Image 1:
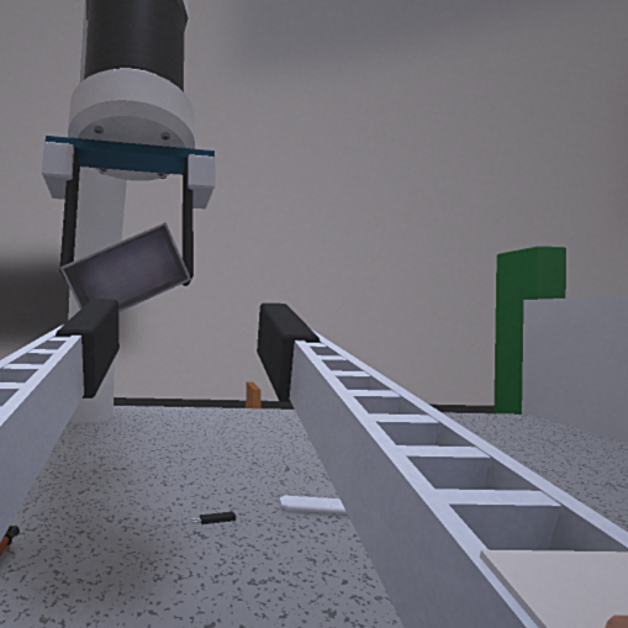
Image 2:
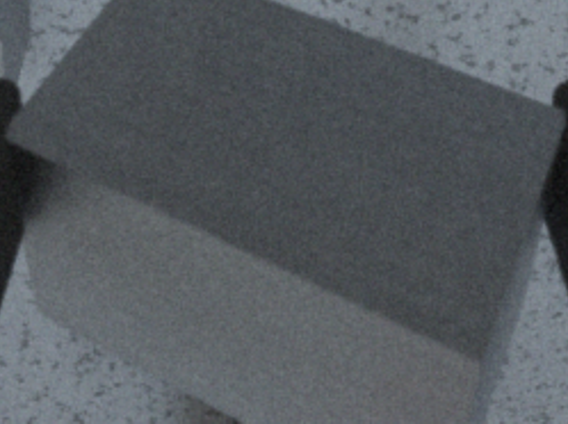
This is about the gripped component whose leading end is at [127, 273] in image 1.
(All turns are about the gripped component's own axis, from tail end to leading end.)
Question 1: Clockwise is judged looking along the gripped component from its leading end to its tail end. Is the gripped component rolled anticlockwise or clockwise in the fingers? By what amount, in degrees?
anticlockwise, 26 degrees
